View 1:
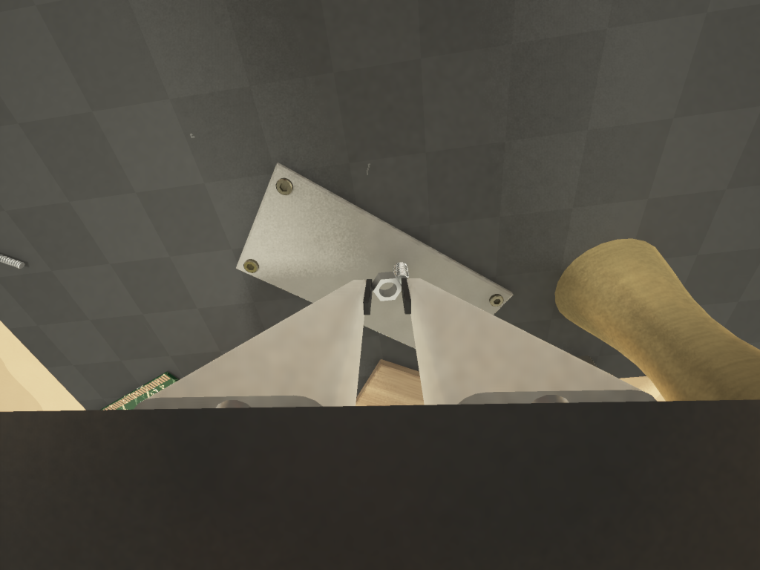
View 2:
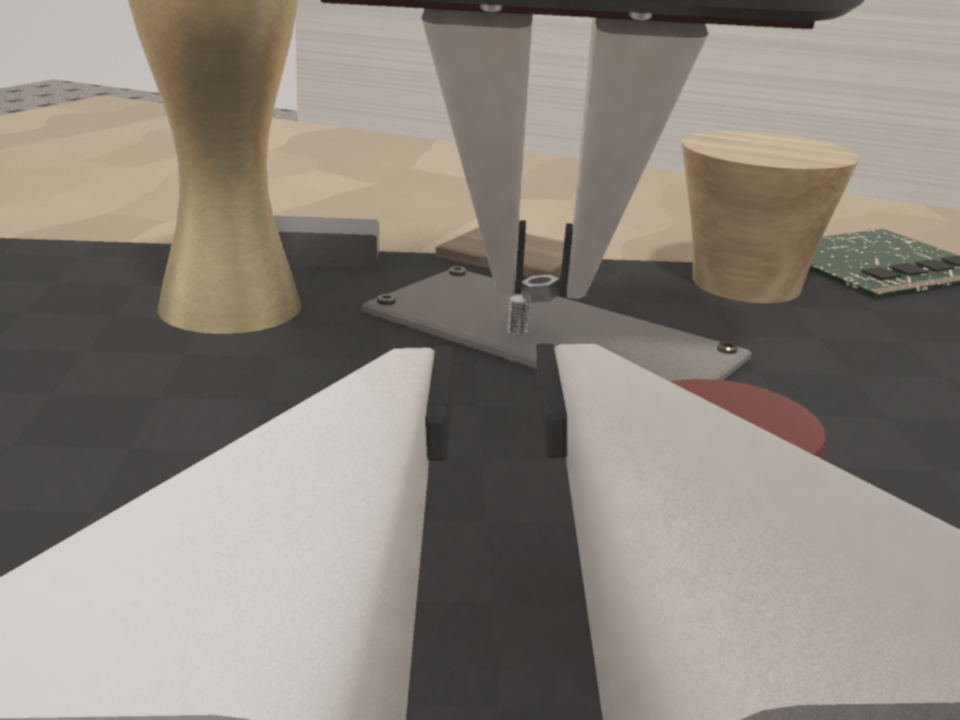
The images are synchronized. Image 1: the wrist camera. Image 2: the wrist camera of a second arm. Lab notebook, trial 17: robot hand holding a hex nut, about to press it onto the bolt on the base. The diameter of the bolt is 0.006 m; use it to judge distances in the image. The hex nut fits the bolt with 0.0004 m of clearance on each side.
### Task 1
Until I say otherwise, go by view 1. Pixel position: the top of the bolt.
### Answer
[401, 281]
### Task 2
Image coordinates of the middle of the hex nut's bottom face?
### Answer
[385, 282]
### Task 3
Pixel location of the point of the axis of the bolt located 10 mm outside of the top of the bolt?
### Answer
[403, 295]
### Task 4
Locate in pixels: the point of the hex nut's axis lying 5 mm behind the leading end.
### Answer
[388, 289]
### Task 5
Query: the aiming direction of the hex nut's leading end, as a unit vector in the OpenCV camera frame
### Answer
[-0.17, -0.54, 0.82]
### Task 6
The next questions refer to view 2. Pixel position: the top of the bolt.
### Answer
[519, 298]
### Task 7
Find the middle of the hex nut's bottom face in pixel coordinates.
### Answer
[541, 297]
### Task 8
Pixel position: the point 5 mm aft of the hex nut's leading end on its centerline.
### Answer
[539, 280]
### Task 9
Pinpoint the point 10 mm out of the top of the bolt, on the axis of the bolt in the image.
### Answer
[522, 266]
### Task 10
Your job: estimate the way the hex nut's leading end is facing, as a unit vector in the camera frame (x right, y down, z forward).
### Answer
[0.13, 0.92, 0.36]
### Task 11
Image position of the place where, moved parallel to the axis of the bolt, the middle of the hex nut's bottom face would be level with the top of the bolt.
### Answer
[541, 300]
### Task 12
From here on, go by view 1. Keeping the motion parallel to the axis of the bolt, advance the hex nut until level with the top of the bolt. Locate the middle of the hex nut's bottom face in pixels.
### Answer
[385, 281]
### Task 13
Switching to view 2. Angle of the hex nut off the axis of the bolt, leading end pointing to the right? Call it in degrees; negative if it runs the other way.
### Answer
+10
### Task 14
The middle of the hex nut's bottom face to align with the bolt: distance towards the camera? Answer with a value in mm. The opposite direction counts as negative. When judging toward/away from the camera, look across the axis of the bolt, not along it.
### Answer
-0.2
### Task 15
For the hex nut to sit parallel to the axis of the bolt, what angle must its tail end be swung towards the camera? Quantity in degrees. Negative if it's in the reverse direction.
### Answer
+2
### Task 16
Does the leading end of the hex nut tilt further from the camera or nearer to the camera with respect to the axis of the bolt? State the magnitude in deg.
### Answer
2° nearer
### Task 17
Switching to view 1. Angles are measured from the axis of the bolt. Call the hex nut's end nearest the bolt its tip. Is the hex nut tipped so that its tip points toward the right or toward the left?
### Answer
Its tip points toward the left.
